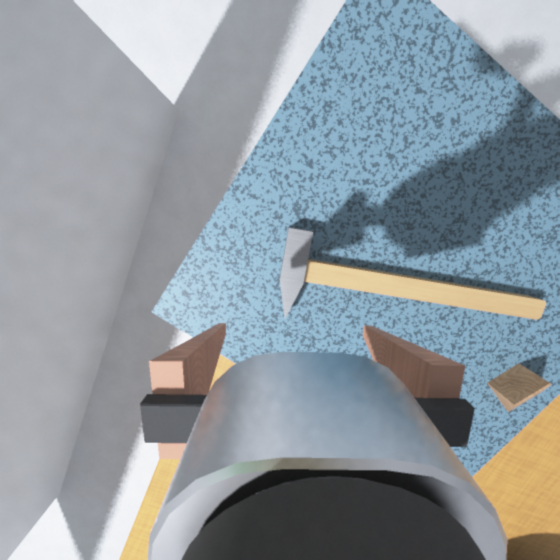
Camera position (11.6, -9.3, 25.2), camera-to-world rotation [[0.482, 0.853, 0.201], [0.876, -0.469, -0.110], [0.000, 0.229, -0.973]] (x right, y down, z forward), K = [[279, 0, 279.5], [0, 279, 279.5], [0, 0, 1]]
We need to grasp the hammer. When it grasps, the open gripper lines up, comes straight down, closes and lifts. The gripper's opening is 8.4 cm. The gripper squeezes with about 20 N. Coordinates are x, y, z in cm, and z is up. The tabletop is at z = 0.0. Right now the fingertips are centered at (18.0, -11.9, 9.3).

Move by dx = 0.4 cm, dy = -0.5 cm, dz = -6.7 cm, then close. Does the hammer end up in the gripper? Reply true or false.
false
